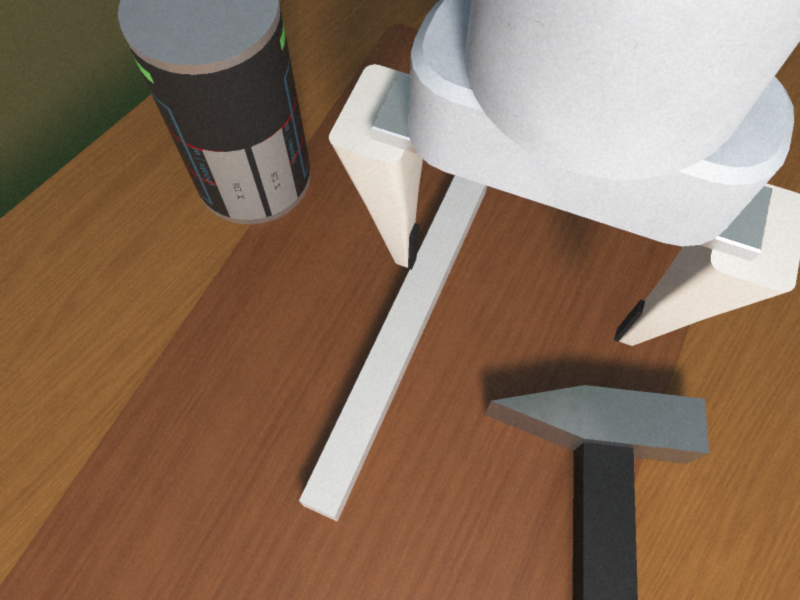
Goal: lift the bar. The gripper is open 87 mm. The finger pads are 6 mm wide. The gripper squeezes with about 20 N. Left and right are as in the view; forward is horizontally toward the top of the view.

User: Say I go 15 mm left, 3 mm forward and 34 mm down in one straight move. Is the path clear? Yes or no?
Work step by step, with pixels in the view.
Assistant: Path of the gripper's tip: (512, 298) to (467, 323)
Height above the table: 73 mm to 40 mm
Nothing is in the way.
Answer: Yes
